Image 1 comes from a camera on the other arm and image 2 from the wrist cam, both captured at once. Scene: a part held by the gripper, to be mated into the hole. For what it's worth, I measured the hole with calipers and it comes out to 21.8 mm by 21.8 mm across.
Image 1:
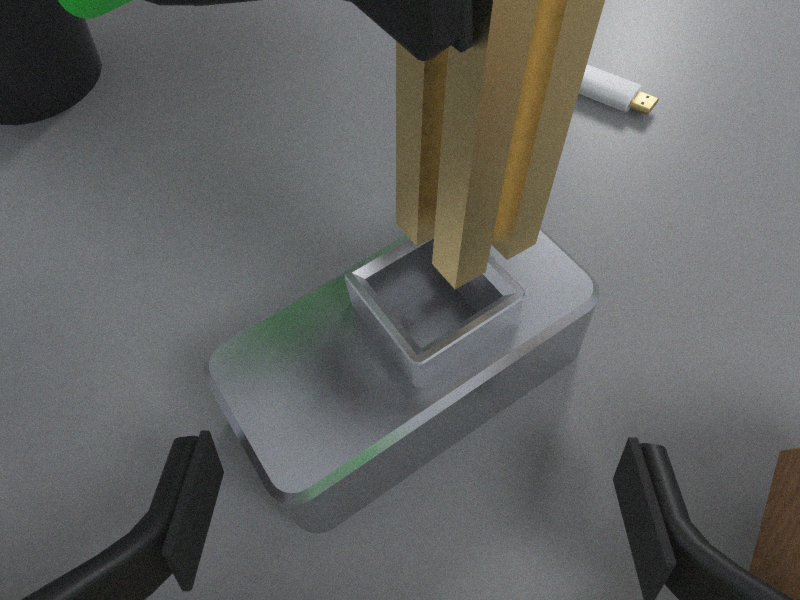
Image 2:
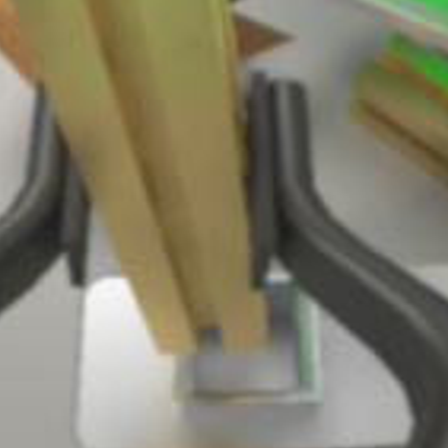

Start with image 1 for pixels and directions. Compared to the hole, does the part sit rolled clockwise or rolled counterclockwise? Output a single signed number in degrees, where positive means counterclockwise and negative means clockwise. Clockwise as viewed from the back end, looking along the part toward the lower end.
0
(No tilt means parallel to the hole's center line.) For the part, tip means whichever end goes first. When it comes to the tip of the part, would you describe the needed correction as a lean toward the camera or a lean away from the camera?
Away
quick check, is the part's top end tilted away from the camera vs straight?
yes
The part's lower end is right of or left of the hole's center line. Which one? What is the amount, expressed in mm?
6.8 mm right
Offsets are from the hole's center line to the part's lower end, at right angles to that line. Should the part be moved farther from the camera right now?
No
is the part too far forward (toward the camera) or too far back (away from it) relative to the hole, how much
too far back, 2.6 mm
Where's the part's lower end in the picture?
(465, 233)
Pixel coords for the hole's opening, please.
(432, 282)
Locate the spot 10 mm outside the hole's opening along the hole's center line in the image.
(431, 255)
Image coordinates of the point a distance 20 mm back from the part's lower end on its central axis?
(475, 157)
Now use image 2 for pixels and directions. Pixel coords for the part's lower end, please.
(212, 304)
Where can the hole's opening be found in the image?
(248, 337)
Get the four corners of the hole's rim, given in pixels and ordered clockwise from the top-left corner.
(193, 290), (299, 287), (305, 385), (193, 389)
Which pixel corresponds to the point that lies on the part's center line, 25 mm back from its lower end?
(197, 248)
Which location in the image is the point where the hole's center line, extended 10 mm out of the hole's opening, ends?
(249, 319)
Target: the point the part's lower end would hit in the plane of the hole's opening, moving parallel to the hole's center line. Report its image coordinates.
(212, 329)
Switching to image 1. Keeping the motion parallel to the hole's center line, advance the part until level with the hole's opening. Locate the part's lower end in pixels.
(463, 272)
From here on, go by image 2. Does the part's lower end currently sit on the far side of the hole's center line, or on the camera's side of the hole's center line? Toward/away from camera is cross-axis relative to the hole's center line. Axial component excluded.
far side
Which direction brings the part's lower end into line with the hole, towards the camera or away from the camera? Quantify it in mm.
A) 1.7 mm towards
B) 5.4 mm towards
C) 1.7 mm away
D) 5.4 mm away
A
